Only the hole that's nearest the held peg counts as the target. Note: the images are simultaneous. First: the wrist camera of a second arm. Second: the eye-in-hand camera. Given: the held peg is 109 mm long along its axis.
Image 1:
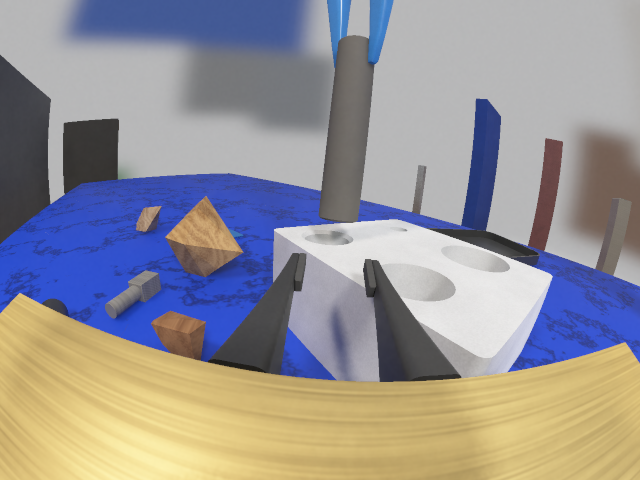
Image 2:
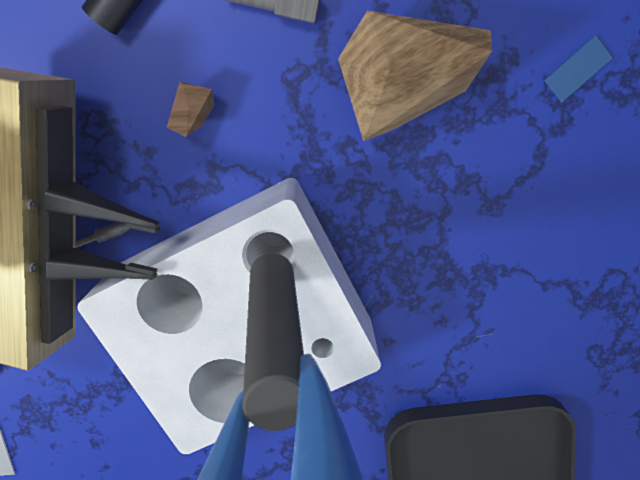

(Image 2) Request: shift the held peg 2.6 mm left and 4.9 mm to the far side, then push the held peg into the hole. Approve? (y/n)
No. That move goes the wrong way. Tilt the held peg's rear end 5° left, pivoting on its tip. Move the held peg 2.6 mm left and 4.9 mm to the near side. Then push it straight in.
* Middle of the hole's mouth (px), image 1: (327, 236)
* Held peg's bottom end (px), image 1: (337, 219)
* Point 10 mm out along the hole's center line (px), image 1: (329, 219)
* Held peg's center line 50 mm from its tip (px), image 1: (347, 132)
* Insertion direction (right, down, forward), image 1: [-0.08, 0.95, 0.29]
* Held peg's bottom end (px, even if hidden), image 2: (271, 272)
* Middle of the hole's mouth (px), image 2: (269, 256)
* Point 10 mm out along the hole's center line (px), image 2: (268, 262)
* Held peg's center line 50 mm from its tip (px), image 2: (273, 319)
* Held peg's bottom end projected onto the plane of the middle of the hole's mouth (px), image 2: (273, 265)
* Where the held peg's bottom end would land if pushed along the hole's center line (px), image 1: (336, 236)
